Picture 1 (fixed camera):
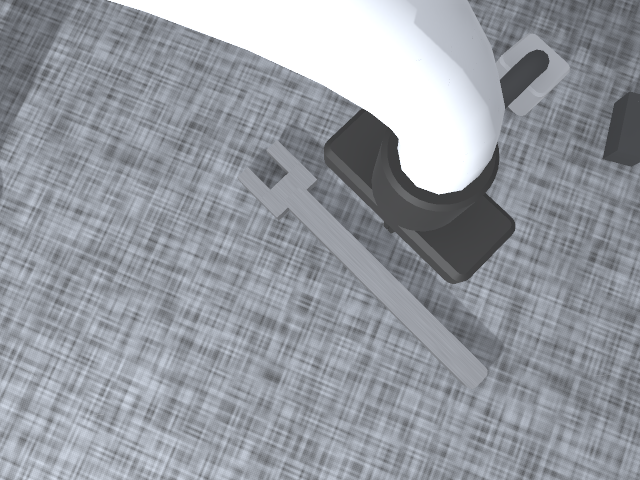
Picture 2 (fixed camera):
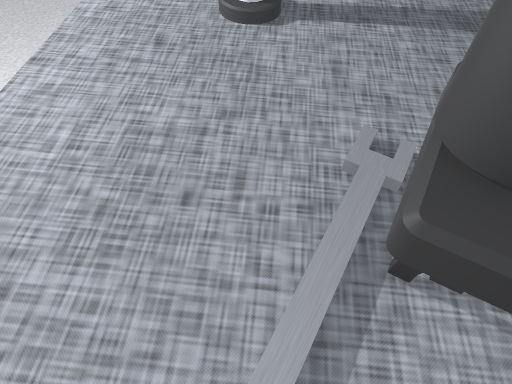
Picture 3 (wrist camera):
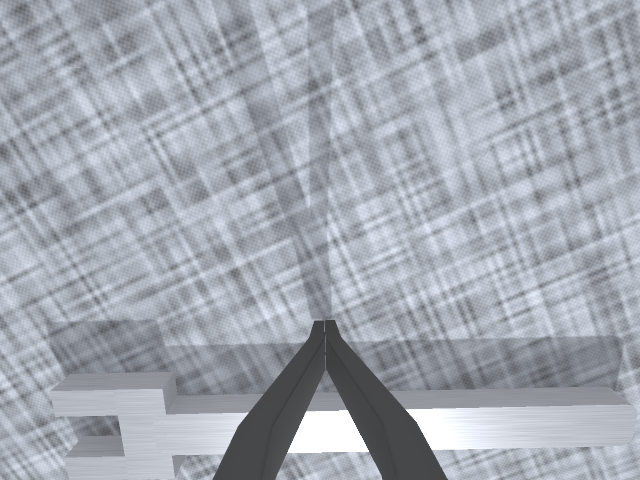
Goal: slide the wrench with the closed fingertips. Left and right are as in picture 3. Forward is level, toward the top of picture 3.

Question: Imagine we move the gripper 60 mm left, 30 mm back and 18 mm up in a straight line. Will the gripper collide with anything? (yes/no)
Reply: no
